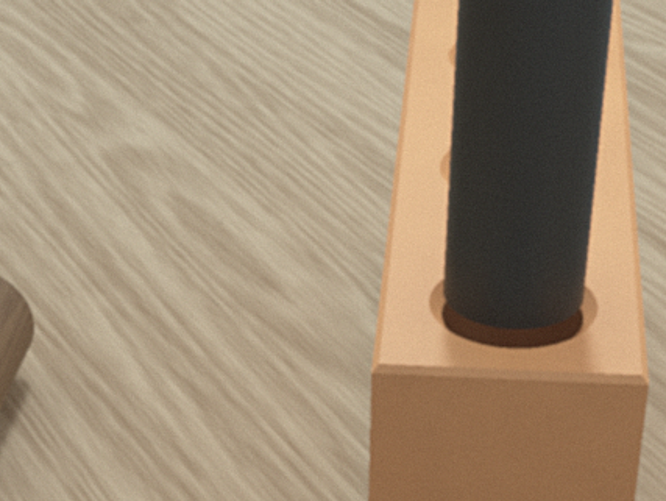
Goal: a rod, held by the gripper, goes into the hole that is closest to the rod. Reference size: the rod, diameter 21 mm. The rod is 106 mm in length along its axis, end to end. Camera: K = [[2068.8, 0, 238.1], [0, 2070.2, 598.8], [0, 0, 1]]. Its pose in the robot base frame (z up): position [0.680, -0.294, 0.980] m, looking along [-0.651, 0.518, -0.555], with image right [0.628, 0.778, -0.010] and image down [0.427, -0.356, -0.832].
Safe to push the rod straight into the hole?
Yes. It's lined up and straight, so guide it straight in.

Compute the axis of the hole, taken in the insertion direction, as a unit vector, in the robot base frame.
[-0.06, 0.07, -1.00]

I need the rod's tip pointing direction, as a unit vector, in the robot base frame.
[-0.06, 0.06, -1.00]

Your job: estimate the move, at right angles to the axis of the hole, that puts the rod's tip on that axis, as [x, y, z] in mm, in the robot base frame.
[0.2, 0.0, 0.0]
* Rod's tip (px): (513, 292)
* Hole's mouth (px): (513, 304)
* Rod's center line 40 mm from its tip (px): (532, 38)
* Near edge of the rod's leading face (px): (510, 329)
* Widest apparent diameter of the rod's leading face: 140 px
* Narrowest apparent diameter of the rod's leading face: 71 px
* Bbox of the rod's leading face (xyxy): [443, 258, 583, 329]
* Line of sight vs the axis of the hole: 59°
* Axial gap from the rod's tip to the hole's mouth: 1.9 mm
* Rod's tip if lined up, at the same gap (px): (513, 293)
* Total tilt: 0°
